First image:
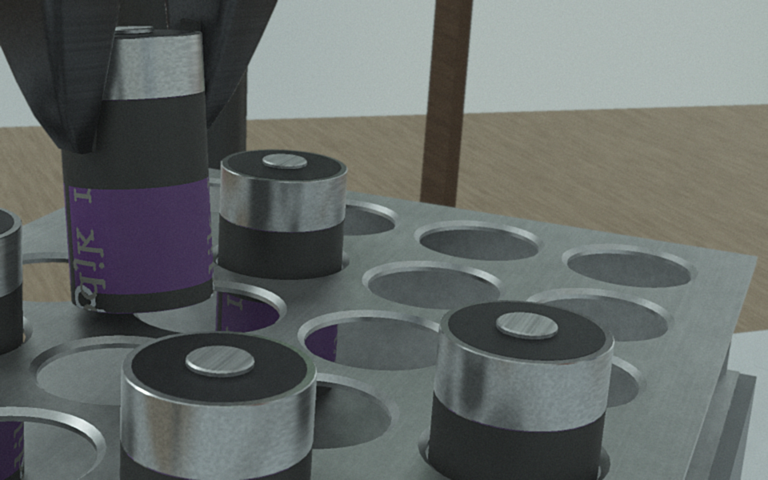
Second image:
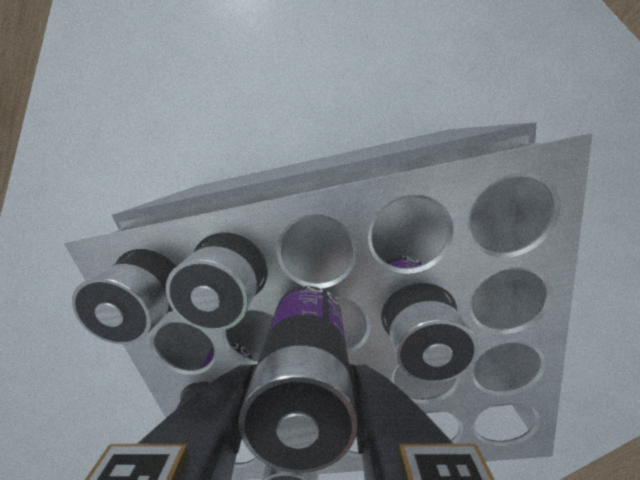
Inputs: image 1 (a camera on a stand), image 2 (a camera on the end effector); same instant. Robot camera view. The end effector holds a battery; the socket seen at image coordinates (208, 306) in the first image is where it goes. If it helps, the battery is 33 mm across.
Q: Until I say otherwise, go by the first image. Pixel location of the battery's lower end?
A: [143, 297]
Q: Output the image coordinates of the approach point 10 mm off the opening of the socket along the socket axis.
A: [210, 266]
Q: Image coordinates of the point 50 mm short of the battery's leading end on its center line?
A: [131, 82]
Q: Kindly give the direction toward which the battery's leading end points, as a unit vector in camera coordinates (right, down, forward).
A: [0.02, 0.98, 0.20]
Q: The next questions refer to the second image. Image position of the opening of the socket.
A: [334, 327]
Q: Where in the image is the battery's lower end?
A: [308, 316]
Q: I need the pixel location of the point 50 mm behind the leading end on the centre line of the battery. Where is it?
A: [301, 396]
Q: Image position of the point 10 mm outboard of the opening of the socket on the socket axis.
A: [334, 341]
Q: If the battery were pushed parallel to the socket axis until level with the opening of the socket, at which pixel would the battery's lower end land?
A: [309, 312]
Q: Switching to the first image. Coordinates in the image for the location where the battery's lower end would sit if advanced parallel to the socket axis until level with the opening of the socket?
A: [143, 311]
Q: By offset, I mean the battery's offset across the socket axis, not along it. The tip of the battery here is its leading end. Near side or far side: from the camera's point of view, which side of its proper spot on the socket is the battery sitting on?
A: Near side
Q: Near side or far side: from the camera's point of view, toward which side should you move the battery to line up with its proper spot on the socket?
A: Far side
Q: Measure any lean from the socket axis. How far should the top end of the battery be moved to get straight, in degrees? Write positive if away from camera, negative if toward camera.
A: -6.9°
